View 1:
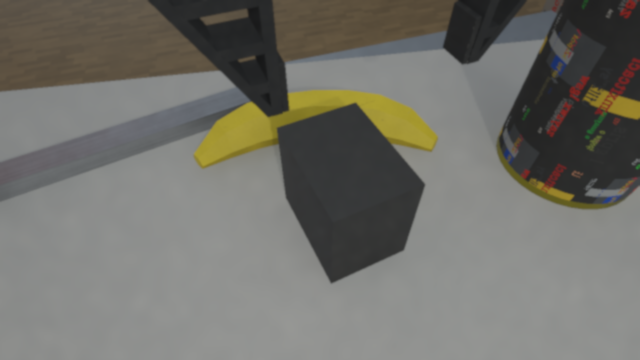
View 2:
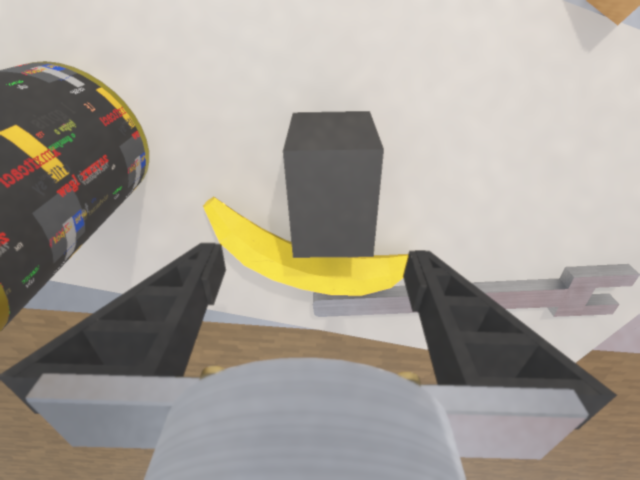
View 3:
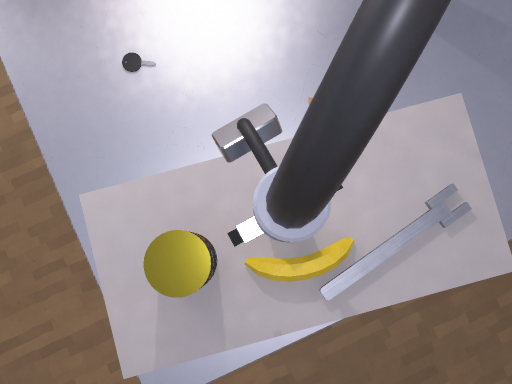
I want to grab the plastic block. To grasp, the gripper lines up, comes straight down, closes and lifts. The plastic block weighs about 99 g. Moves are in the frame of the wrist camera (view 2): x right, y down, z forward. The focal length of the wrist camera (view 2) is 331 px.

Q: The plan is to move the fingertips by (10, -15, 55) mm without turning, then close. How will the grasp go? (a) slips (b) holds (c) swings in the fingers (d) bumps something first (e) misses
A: b
